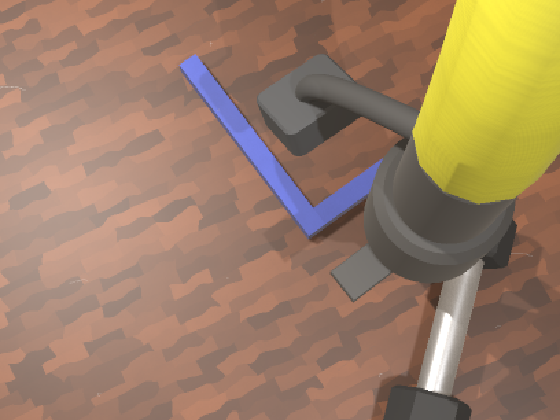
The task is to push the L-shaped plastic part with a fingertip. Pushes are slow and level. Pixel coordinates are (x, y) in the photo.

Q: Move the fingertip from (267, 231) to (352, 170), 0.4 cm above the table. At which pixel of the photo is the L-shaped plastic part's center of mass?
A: (285, 159)

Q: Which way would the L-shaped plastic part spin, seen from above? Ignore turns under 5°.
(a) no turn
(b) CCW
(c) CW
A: b
